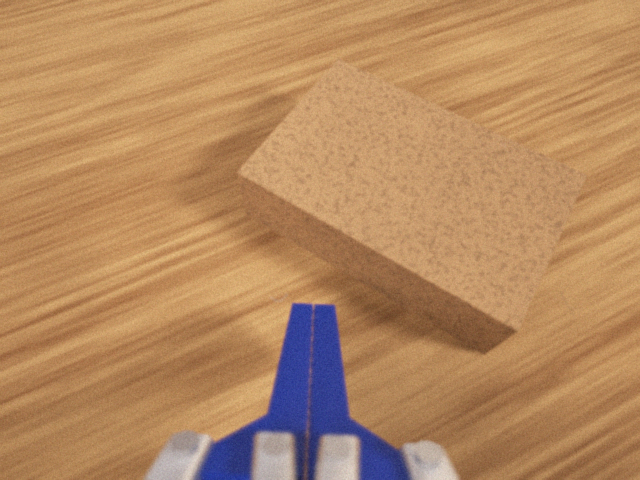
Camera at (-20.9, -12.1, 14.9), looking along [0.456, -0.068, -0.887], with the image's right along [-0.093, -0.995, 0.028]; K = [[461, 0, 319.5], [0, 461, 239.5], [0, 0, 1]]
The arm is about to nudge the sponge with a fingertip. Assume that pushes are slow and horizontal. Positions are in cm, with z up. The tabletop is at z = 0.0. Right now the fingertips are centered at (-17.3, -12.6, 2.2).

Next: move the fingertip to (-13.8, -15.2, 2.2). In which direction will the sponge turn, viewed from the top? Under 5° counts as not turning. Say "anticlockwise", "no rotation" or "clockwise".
no rotation
